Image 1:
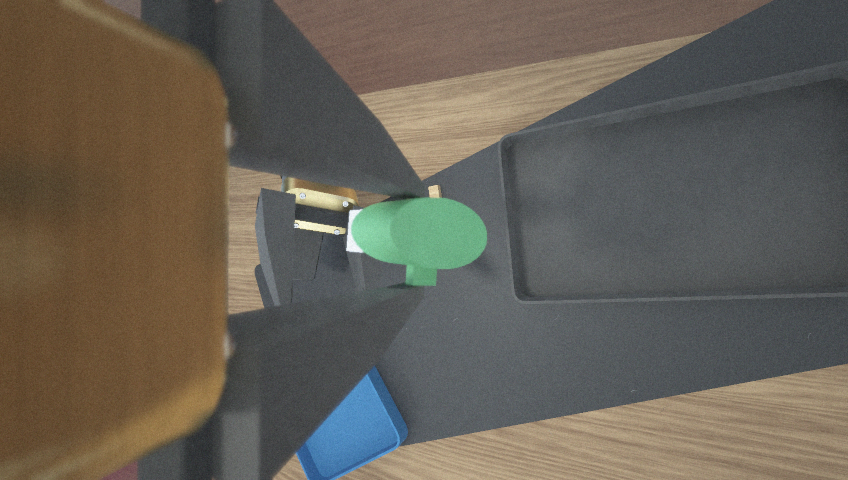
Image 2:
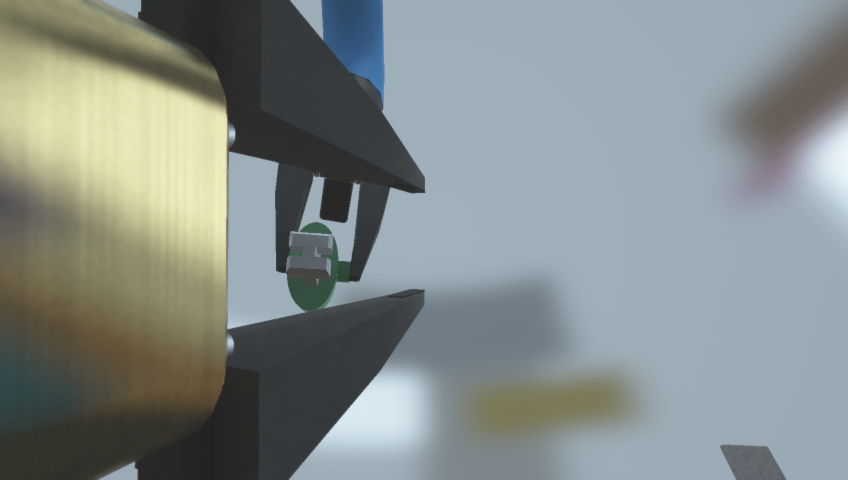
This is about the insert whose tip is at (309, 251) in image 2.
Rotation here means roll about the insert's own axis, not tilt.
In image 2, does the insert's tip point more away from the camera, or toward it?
toward

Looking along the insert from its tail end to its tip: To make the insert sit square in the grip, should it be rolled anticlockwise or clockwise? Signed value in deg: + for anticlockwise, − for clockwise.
4

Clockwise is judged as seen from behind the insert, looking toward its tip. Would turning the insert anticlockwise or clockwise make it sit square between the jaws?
anticlockwise
